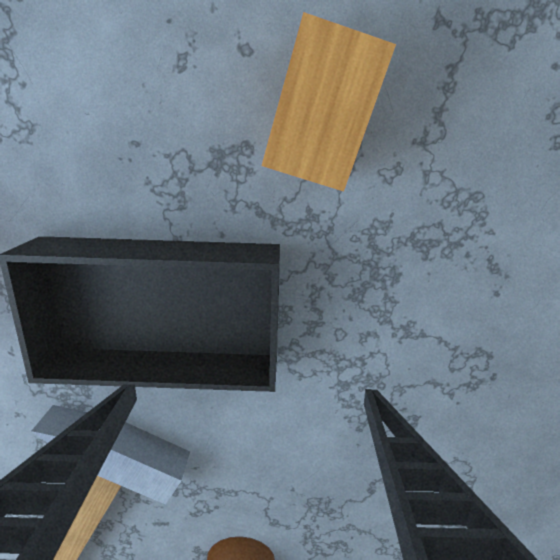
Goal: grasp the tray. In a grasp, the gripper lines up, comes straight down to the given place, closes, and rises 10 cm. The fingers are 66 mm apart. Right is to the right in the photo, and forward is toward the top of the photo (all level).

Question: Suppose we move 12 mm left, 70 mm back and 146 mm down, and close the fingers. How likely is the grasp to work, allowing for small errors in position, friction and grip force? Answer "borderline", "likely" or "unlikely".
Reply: likely

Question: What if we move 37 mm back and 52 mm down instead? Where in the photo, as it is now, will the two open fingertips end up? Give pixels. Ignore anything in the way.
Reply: [188, 388] and [337, 391]

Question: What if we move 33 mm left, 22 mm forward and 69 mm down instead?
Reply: [109, 248] and [262, 250]

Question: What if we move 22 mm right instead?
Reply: [212, 393] and [441, 397]

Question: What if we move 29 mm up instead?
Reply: [89, 473] and [387, 480]

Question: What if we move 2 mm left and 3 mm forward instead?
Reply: [129, 384] and [359, 388]

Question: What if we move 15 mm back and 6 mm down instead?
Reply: [148, 420] and [357, 425]

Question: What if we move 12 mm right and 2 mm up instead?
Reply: [174, 396] and [407, 401]
